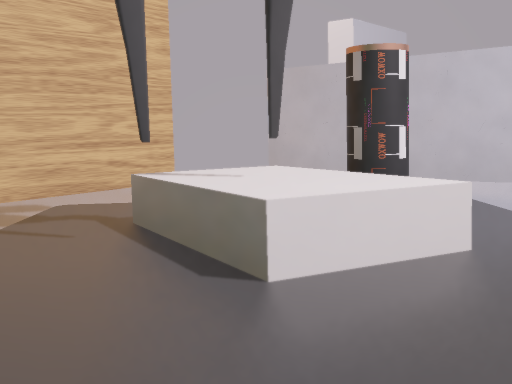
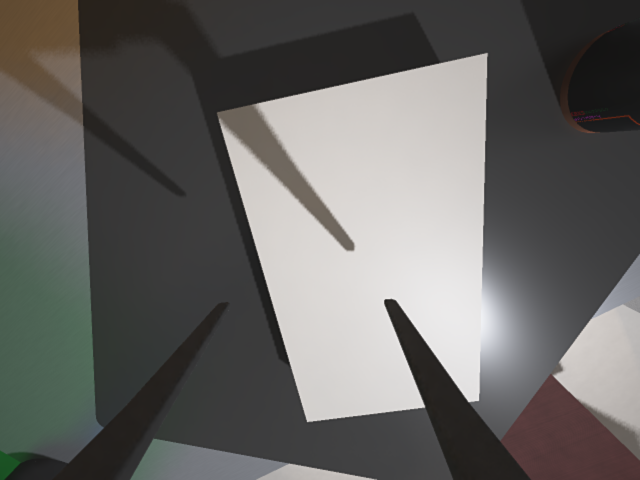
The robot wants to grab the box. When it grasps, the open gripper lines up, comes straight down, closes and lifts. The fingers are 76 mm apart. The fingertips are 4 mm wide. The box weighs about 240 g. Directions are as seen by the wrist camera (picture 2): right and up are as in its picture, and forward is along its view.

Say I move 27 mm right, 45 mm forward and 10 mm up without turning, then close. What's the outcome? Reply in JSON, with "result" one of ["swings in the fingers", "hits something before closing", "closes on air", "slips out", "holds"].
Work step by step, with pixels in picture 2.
Open fingertips: (293, 273) and (406, 270)
Their height above the table: 15 mm
Way in: a finger hits the box at (287, 286).
Answer: {"result": "hits something before closing"}
